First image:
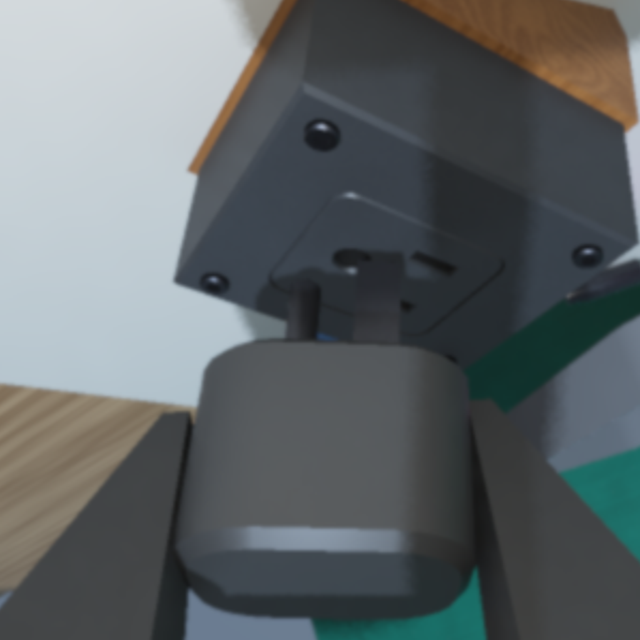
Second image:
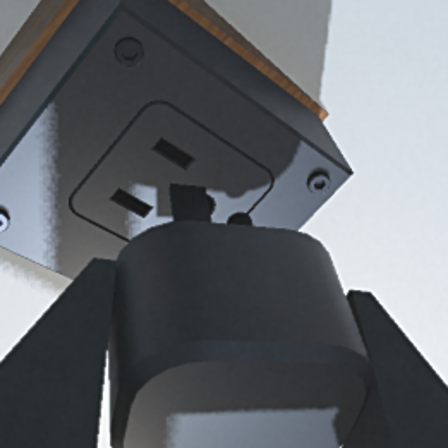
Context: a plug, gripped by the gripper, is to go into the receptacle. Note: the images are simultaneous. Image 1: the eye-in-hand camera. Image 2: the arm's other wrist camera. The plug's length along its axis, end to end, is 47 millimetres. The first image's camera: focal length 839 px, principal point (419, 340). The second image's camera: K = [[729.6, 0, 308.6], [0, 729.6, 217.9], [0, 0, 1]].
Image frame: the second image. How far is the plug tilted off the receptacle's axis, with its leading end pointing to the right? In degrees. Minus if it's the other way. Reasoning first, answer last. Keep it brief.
Leading end at (208, 217)
30 mm back along its center line: (230, 335)
If it were straight, that would be at (239, 327)
The difference has a component of 10.7 px to the left
At about 6.55 px/mm, that's 10.7 / 6.55 = 1.6 mm
Its rear end leans asin(1.6 / 30) = 3° that way, so its leading end points to the right
Answer: 3
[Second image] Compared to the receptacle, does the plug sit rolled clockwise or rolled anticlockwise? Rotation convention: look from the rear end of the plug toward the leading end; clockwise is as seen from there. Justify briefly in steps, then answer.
Across its leading end, its midline runs from (163, 213) to (250, 221)
Matched to the receptacle, that would run from (172, 197) to (241, 236)
So it's rolled about 28° anticlockwise
Answer: Anticlockwise
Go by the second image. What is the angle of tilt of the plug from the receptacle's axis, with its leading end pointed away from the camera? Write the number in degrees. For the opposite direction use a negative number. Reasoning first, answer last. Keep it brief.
Leading end at (208, 217)
30 mm back along its center line: (230, 335)
If it were straight, that would be at (239, 327)
The difference has a component of 5.9 px further from the camera
At about 4.64 px/mm, that's 5.9 / 4.64 = 1.3 mm
Its rear end leans asin(1.3 / 30) = 2° that way, so its leading end points nearer to the camera
Answer: -2
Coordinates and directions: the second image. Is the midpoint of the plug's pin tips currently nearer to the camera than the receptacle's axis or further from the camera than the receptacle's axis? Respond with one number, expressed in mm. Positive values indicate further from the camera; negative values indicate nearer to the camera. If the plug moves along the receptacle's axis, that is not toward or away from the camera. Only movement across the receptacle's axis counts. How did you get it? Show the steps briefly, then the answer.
The second image: leading end at (208, 217), receptacle at (175, 192)
The first image: leading end at (344, 288), receptacle at (384, 273)
Let g be the gap along the axis, d the offset away from the second image's camera, and s the offset to the right in the second image
s ≈ 4.7 mm
In the second image it looks 6.0 mm out along the axis: 0.55 g + 0.84 d - 0.03 s = 6.0
In the first image it looks 2.7 mm out along the axis: 0.81 g - 0.54 d + 0.23 s = 2.7
Solving: g = 4.8 mm, d = 4.2 mm
Answer: 4.2
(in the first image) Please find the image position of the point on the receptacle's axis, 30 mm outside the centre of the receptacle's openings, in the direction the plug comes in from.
(372, 446)
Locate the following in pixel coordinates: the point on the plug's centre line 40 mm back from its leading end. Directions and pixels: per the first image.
(329, 537)
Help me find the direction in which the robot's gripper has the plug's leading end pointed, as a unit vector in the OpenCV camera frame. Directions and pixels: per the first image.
[0.00, -0.82, 0.58]
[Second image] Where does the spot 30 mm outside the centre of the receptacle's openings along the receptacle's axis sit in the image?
(199, 295)
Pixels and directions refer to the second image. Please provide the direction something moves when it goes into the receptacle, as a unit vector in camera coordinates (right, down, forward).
[-0.27, -0.56, 0.78]
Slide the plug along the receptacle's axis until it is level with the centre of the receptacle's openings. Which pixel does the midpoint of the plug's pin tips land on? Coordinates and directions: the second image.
(204, 203)
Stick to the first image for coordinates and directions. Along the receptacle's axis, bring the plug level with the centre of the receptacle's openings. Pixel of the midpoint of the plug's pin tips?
(346, 263)
